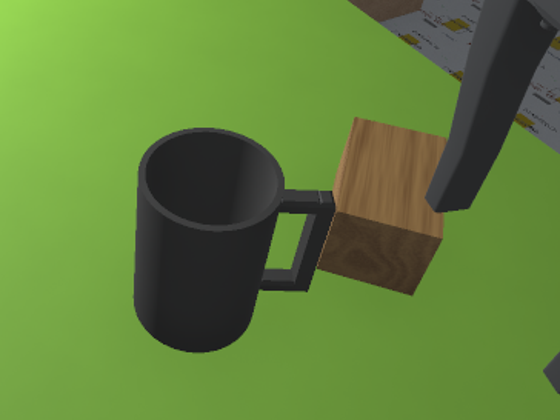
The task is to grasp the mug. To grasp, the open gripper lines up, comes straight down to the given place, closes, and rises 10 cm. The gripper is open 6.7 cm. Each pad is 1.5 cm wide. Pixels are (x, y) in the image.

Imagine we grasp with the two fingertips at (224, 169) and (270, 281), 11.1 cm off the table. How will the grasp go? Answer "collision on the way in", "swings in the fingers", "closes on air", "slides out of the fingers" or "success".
closes on air
